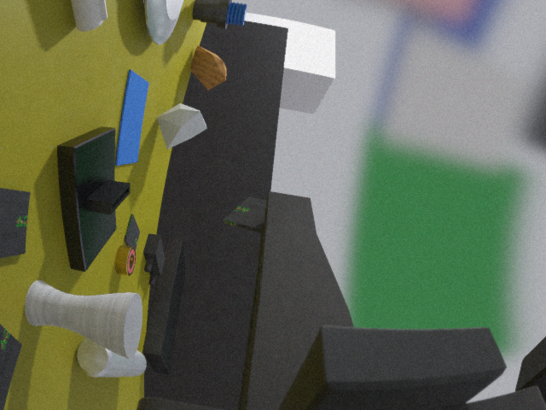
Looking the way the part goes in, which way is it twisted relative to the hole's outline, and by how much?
Counterclockwise, 11°

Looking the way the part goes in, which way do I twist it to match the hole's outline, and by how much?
Clockwise, 11°

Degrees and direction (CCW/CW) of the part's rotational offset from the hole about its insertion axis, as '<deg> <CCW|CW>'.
11 CCW

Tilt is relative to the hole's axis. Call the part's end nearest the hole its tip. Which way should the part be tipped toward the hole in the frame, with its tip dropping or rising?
dropping

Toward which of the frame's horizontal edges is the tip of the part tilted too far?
Toward the top edge

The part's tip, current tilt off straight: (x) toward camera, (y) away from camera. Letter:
y

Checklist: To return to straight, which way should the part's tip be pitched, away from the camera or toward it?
The tip should be pitched 32° toward the camera.

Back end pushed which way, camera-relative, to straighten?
Away from the camera.

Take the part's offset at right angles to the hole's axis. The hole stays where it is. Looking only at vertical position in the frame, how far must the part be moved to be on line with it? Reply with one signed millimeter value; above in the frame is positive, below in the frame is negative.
-2.0 mm

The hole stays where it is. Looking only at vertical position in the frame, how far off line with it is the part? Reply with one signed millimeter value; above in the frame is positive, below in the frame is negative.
+2.0 mm
